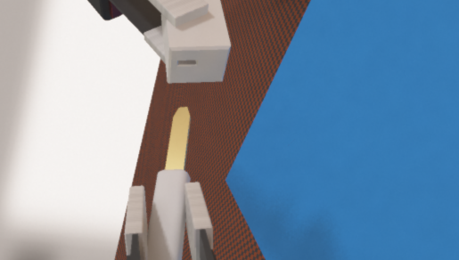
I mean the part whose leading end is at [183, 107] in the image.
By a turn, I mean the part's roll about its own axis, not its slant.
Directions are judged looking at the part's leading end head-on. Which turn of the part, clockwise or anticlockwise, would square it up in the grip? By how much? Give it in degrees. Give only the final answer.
anticlockwise, 15 degrees
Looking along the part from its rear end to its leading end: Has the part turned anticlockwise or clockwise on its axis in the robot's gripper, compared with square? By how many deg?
anticlockwise, 15 degrees
